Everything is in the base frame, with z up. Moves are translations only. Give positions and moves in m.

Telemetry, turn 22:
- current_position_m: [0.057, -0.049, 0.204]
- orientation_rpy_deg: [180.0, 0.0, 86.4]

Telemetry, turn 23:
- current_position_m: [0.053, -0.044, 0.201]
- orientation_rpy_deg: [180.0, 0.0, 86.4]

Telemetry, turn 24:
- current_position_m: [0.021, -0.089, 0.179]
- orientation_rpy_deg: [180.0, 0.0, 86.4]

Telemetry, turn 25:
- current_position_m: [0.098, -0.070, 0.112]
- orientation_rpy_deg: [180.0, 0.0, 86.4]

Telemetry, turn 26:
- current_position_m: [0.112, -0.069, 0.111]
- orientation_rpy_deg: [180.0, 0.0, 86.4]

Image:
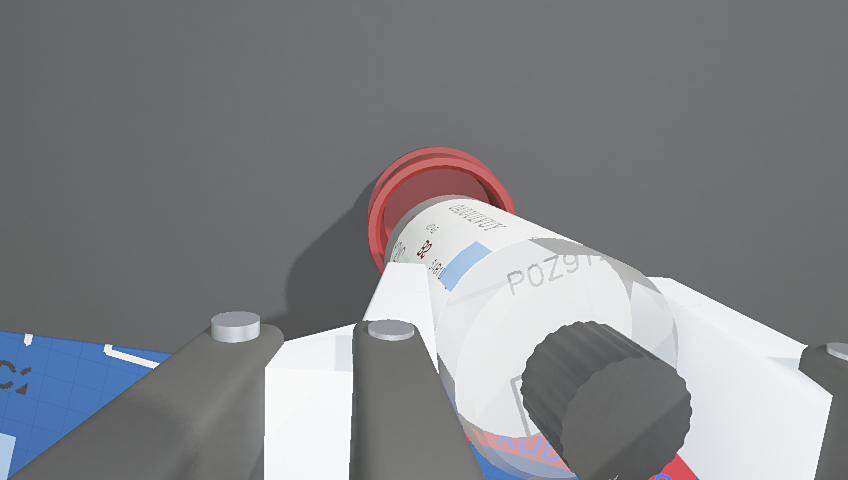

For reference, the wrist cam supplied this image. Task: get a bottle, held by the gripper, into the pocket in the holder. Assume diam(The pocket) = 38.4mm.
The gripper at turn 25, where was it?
[0.098, -0.070, 0.112]
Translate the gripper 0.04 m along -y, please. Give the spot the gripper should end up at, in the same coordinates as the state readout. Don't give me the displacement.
[0.112, -0.109, 0.111]
